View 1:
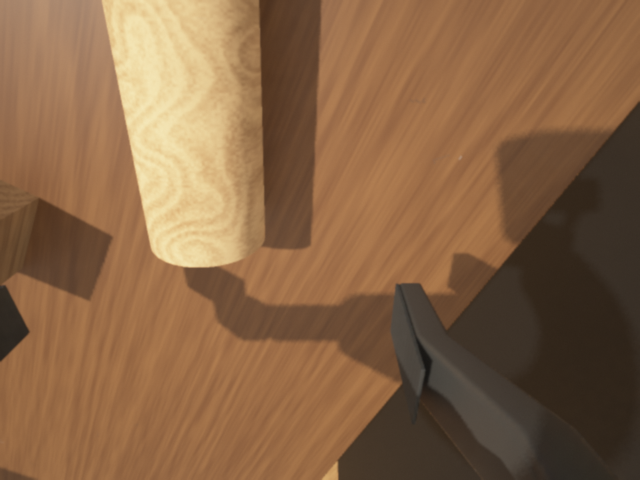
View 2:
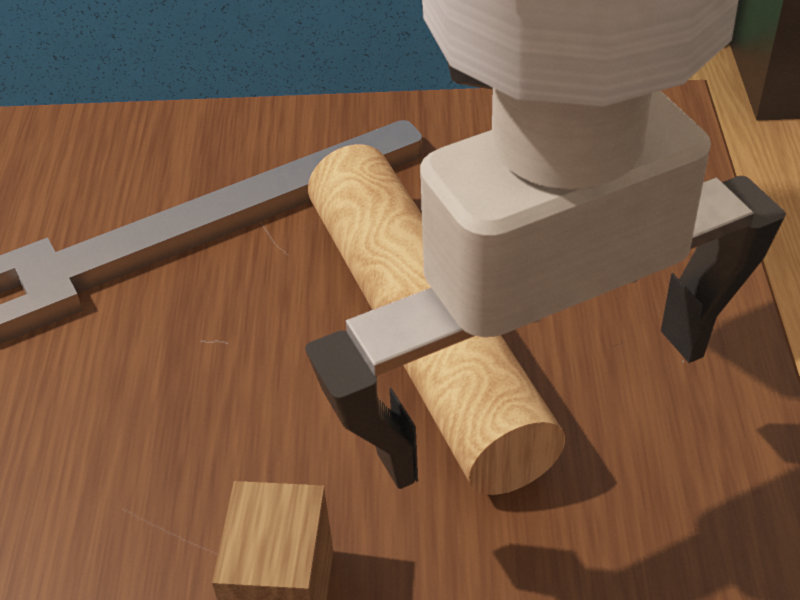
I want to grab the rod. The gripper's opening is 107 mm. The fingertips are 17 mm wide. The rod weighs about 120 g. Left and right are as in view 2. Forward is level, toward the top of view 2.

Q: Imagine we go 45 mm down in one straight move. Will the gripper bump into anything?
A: No
